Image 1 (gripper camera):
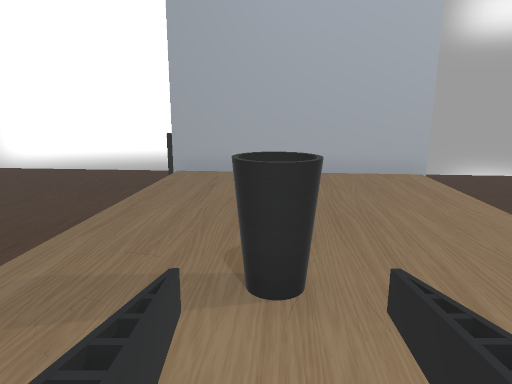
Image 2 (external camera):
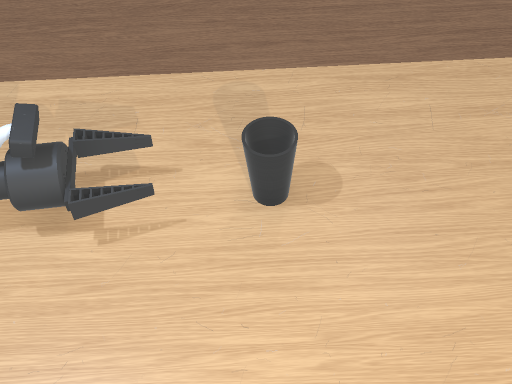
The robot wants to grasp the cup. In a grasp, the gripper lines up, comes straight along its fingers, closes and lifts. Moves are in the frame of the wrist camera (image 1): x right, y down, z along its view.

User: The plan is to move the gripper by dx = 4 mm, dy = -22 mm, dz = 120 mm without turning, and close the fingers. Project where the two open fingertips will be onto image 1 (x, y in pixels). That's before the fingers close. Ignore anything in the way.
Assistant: [224, 207] and [327, 207]

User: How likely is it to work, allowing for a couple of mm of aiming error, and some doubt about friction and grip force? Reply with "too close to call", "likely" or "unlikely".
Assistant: likely

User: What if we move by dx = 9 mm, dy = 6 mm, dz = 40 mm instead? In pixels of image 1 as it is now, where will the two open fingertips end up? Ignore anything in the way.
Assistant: [220, 278] and [375, 279]

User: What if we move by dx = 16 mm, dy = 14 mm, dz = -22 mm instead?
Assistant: [222, 364] and [478, 364]

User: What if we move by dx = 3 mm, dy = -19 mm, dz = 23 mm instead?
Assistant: [200, 225] and [374, 225]

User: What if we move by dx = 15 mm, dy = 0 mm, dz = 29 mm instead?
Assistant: [232, 270] and [399, 270]
